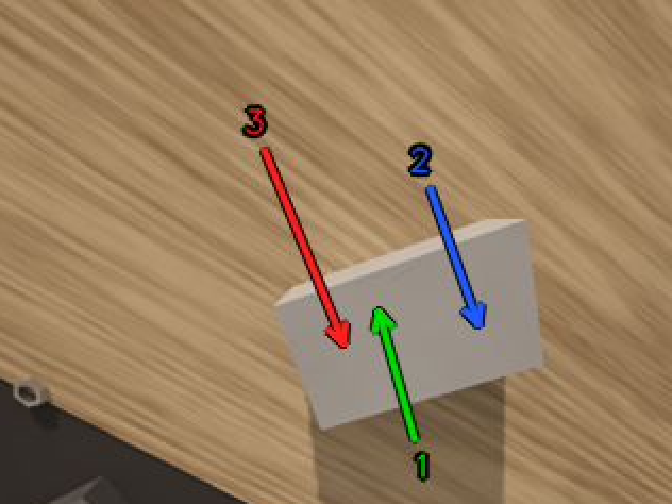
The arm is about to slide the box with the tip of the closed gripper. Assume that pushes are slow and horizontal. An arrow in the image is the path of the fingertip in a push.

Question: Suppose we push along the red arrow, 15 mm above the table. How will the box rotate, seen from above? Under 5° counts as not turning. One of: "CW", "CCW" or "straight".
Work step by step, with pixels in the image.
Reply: The push goes from (264, 150) to (343, 343).
In the image, it goes mostly down.
The center of mass is at (406, 322). Projected to the push's height, it's at (403, 316).
The push's line passes left of the center of mass.
Pushing down, left of the center of mass, turns it counterclockwise.
Answer: CCW
